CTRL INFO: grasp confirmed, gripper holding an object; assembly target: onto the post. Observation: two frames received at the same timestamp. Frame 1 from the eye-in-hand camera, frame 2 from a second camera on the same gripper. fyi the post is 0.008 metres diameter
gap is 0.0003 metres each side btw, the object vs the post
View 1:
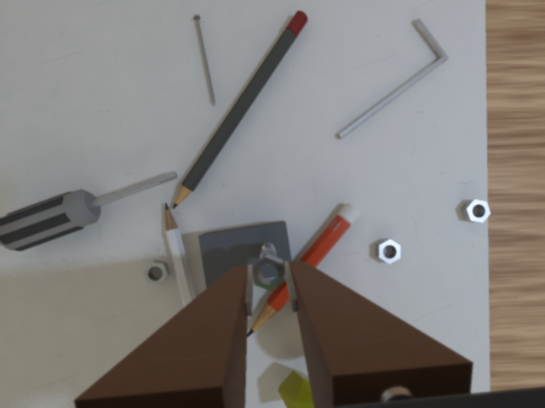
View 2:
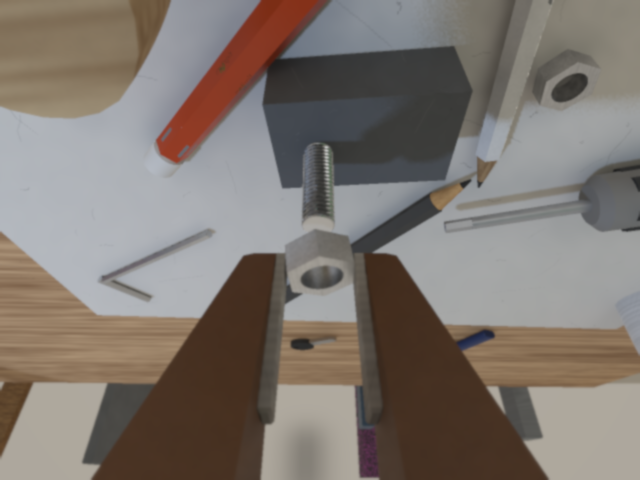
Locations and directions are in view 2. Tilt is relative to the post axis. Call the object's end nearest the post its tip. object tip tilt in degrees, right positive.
-7

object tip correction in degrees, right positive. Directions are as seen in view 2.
7

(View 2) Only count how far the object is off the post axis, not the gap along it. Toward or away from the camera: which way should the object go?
Away from the camera

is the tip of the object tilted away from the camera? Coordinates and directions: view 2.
yes

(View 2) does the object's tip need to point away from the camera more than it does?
no
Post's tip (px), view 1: (268,257)
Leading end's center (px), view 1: (269,269)
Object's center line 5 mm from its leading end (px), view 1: (268,273)
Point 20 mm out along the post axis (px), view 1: (269,265)
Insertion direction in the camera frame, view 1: [-0.03, 0.01, 1.00]
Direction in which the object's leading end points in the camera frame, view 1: [0.09, -0.06, 0.99]
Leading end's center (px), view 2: (317,250)
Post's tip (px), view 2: (318,226)
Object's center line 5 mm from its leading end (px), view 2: (320,270)
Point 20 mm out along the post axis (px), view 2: (317,306)
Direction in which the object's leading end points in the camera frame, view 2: [-0.12, -0.78, 0.61]
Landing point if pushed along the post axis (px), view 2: (318,215)
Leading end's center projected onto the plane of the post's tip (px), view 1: (269,265)

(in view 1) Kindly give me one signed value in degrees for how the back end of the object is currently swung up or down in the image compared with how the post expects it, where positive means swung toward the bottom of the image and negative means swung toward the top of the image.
+4°
